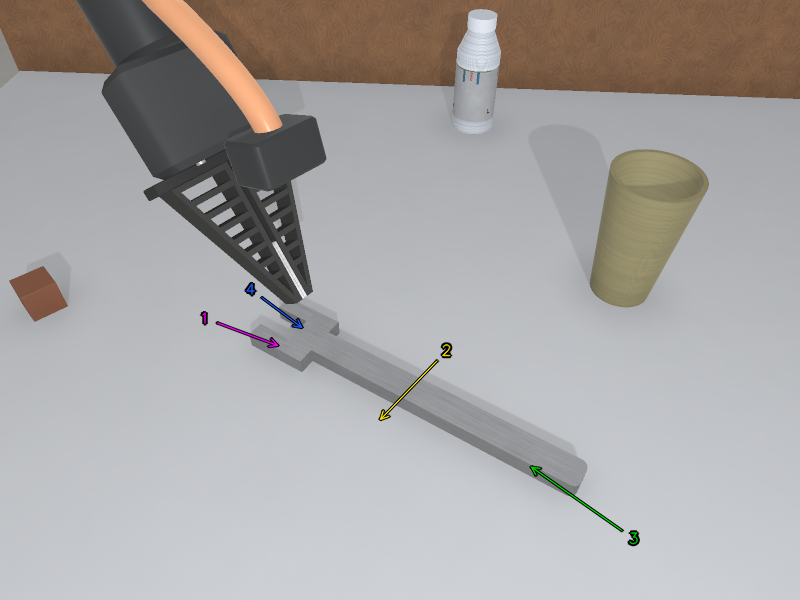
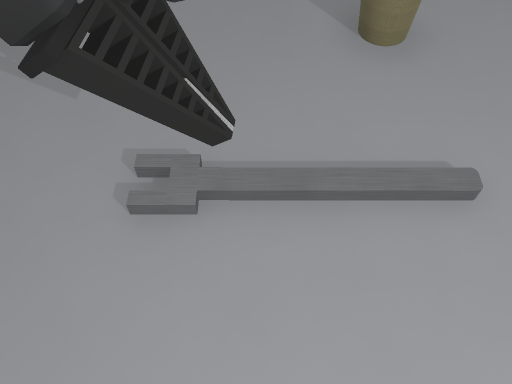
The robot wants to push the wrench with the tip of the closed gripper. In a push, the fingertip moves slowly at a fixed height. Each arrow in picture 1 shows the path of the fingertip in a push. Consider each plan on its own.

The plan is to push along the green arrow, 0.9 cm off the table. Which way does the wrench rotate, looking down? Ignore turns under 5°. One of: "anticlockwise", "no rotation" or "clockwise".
no rotation

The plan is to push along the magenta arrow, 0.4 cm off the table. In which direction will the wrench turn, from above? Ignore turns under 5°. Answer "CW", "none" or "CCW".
none
